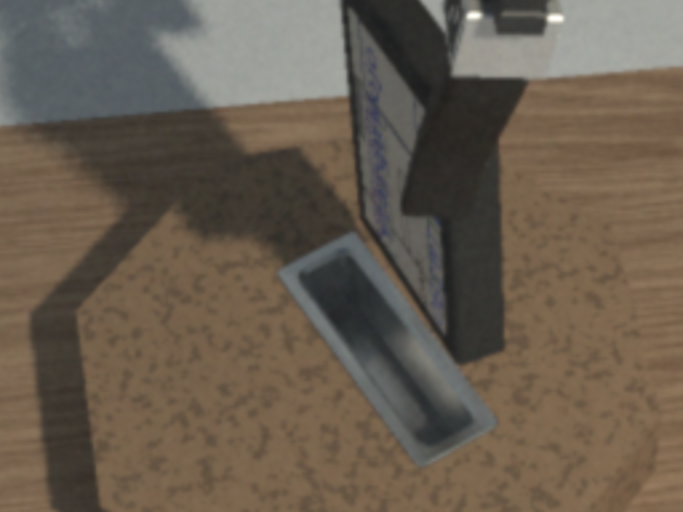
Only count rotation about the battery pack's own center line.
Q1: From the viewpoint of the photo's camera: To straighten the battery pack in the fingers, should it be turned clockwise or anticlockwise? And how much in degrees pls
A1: 19 degrees clockwise
